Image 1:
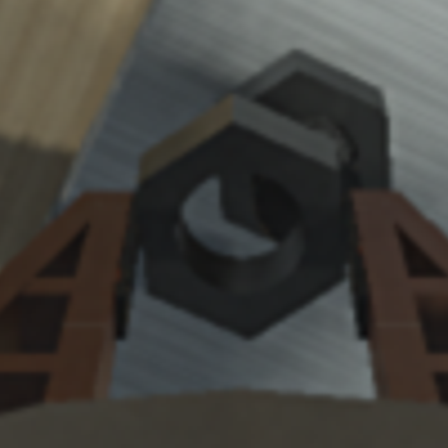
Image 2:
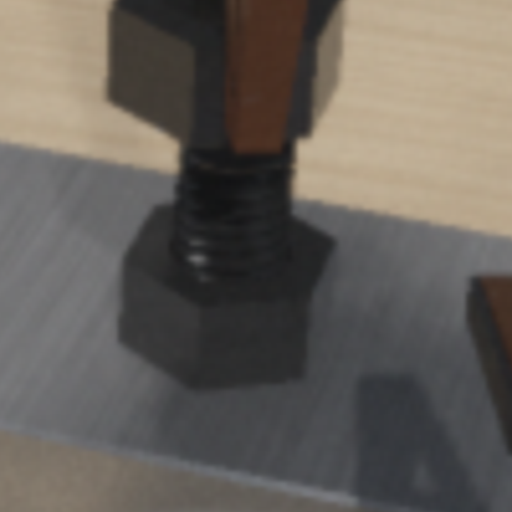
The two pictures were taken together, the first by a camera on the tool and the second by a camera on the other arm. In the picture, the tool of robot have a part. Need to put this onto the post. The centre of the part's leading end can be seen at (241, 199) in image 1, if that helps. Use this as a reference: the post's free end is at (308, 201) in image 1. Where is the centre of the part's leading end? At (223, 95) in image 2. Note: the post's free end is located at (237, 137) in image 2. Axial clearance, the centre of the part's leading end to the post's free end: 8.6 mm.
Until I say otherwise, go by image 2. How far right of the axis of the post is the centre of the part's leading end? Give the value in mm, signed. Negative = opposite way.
-2

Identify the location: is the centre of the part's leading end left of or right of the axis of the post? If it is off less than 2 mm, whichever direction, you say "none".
none

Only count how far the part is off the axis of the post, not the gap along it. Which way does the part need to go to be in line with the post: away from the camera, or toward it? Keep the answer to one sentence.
It needs to go away from the camera.

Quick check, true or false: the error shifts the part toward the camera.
True

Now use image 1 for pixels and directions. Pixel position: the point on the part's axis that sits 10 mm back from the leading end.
(241, 232)

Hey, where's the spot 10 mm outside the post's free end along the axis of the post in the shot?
(311, 233)

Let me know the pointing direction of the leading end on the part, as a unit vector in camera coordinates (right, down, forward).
[0.00, -0.26, 0.97]

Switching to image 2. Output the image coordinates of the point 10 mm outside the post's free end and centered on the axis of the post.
(243, 45)

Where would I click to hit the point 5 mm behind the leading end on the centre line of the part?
(226, 46)

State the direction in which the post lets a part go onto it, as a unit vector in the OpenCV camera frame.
[-0.05, 0.86, 0.50]

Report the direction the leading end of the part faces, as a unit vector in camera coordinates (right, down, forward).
[-0.05, 0.87, 0.50]

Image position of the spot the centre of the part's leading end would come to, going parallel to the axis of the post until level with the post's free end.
(218, 175)

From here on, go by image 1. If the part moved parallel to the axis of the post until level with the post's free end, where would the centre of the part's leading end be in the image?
(241, 173)
